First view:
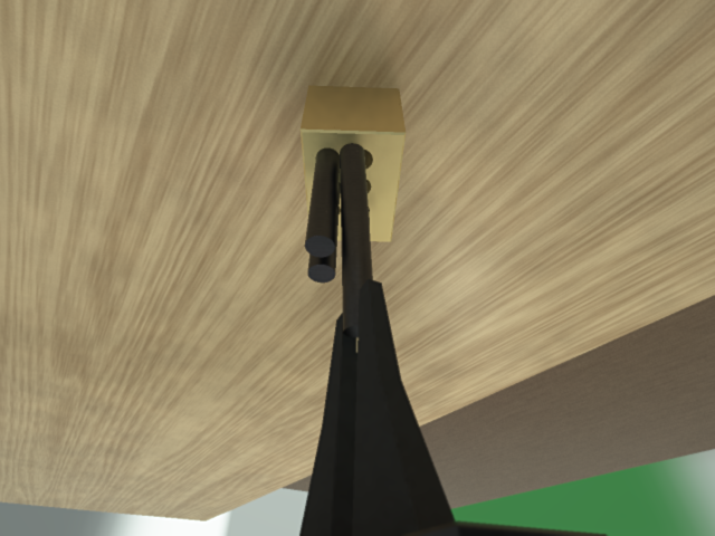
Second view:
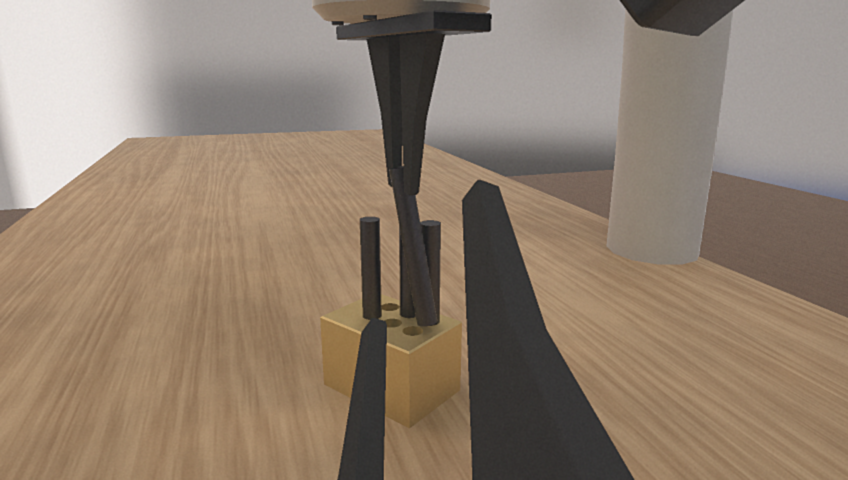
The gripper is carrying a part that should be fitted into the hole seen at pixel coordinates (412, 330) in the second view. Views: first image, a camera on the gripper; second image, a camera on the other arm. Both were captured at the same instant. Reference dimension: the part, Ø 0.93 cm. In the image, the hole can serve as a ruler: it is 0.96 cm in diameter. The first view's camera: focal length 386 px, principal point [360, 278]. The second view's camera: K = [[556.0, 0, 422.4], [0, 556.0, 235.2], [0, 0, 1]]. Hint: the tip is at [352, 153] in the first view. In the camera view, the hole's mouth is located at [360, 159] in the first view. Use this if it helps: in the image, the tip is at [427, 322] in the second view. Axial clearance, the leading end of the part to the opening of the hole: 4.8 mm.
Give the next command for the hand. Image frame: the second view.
Tilt the part's tail end 10° right and 5° to the near side, pivoting on its tip. Move the part 6.6 mm left and 1.0 mm to the far side. Then push it straight in.
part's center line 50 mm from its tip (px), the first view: [357, 268]
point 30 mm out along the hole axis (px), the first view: [361, 209]
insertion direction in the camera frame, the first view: [0.00, -0.76, 0.65]
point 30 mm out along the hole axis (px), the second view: [412, 269]
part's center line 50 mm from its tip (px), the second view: [408, 214]
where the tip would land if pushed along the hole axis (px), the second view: [427, 331]
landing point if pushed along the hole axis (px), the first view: [352, 146]

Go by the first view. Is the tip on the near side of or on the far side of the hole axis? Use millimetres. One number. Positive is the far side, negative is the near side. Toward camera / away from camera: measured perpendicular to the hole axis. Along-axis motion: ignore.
-5.8

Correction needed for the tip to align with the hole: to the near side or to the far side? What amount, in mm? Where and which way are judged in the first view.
far side, 5.8 mm
